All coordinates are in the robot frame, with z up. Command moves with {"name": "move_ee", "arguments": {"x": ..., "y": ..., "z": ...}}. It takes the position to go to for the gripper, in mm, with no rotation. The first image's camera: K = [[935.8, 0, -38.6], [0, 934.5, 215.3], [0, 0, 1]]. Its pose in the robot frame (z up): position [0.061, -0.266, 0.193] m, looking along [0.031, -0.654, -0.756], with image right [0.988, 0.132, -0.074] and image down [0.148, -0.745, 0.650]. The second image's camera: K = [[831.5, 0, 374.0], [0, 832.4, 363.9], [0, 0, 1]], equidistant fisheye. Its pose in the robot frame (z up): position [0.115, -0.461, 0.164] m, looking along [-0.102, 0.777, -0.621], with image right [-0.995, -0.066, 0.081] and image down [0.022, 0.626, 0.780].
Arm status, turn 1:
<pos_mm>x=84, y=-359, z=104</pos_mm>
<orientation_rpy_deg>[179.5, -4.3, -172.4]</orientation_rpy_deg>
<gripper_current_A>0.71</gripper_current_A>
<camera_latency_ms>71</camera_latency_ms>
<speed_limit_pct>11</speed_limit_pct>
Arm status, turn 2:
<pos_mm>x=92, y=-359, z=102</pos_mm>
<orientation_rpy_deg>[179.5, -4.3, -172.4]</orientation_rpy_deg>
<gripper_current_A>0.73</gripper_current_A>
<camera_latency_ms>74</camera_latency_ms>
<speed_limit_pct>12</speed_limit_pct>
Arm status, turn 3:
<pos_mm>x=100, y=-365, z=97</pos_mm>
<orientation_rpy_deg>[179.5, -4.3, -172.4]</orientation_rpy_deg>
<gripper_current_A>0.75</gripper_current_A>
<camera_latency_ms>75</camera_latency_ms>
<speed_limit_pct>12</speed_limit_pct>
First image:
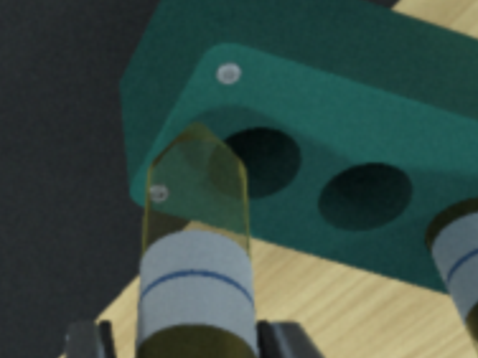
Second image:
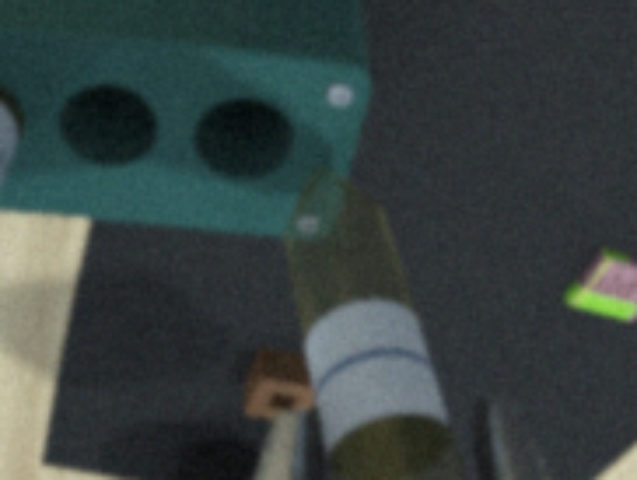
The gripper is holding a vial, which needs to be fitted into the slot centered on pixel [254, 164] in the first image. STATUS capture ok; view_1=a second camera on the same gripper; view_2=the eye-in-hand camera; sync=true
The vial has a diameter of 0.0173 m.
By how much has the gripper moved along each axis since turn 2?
x=8, y=-6, z=-5

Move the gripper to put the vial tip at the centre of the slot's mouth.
{"name": "move_ee", "arguments": {"x": 114, "y": -372, "z": 95}}
